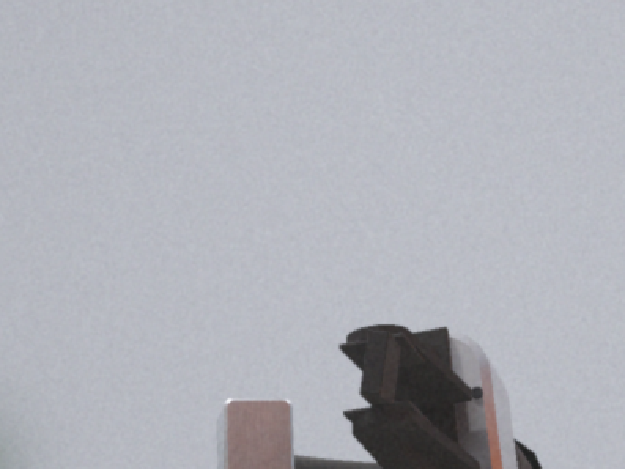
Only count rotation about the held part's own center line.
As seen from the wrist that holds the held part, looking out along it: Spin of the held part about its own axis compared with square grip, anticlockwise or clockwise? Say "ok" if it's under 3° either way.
anticlockwise
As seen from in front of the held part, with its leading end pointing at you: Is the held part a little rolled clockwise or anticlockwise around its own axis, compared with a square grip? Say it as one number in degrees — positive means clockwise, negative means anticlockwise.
13
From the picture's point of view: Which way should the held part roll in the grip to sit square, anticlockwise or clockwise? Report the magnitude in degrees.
13° anticlockwise
